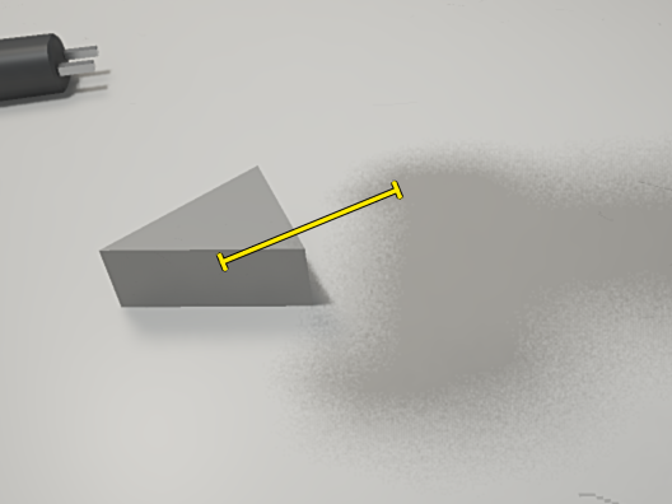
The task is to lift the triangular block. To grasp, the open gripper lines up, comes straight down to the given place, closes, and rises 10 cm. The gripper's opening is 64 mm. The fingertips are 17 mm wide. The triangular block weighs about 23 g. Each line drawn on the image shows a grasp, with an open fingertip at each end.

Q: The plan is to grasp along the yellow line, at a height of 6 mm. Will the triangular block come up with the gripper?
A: No.
